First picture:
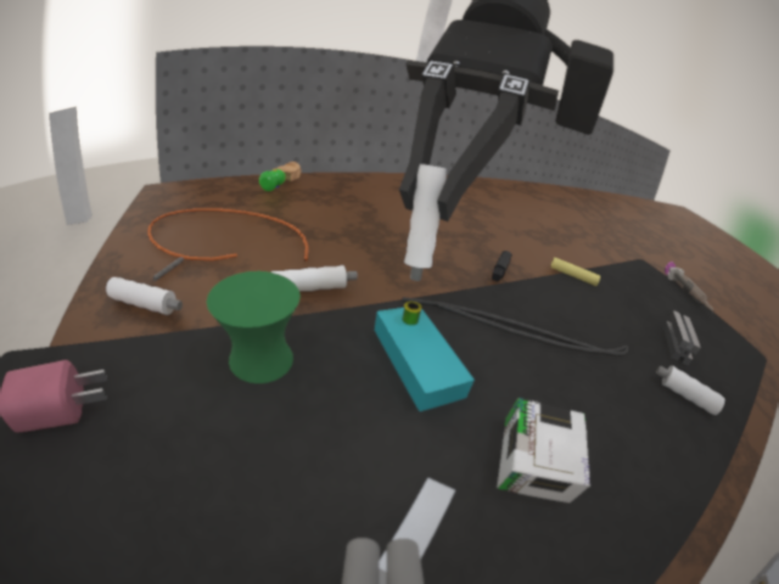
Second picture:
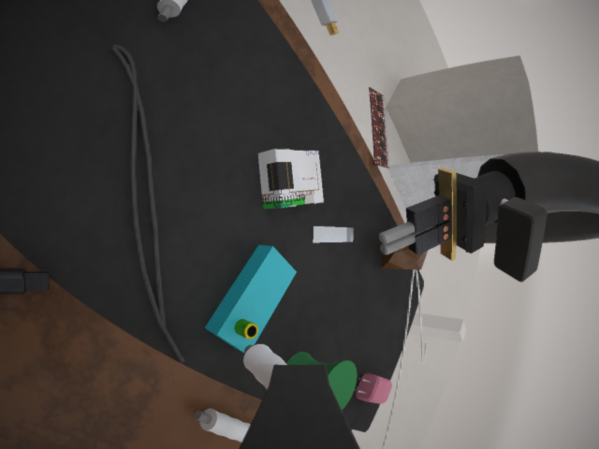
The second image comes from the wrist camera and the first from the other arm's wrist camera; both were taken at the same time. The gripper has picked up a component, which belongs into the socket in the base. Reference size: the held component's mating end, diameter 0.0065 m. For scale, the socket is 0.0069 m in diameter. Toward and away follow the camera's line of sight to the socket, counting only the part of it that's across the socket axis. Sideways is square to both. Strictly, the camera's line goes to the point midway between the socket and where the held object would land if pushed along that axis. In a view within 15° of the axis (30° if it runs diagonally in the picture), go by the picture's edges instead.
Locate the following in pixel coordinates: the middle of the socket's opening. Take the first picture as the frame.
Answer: (413, 306)
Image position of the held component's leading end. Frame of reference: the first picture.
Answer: (415, 278)
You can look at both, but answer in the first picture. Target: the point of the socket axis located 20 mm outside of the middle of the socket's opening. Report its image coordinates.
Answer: (419, 275)
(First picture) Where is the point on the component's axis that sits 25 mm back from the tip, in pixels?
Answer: (422, 236)
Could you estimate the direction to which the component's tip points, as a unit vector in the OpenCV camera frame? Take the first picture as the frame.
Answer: [-0.13, 0.94, 0.32]
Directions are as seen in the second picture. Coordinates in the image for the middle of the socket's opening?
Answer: (251, 331)
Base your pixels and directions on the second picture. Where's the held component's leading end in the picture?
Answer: (249, 349)
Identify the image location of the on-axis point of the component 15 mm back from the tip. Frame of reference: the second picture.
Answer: (263, 363)
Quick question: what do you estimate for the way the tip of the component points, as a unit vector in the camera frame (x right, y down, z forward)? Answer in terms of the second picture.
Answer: [-0.56, -0.10, 0.82]
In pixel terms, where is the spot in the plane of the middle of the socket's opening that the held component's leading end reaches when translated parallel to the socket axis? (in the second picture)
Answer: (237, 343)
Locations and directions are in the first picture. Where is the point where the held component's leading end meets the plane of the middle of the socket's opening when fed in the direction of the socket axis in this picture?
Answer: (412, 294)
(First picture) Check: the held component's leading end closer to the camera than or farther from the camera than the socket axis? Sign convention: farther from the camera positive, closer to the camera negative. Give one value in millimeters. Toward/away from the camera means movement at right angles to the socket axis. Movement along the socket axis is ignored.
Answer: +11.1
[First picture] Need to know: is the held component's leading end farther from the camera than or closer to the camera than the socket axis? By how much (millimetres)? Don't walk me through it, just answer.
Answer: 11.1 mm farther
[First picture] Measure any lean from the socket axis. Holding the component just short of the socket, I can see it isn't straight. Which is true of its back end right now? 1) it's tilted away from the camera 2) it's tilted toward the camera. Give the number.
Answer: 1
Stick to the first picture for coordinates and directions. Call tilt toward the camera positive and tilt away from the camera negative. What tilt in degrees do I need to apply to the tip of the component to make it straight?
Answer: -13.0°
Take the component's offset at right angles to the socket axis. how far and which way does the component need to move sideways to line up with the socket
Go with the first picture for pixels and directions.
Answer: 1.9 mm right
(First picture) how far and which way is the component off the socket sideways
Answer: 1.9 mm left
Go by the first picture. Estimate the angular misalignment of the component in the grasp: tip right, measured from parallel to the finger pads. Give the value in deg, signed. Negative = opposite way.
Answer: +5.5
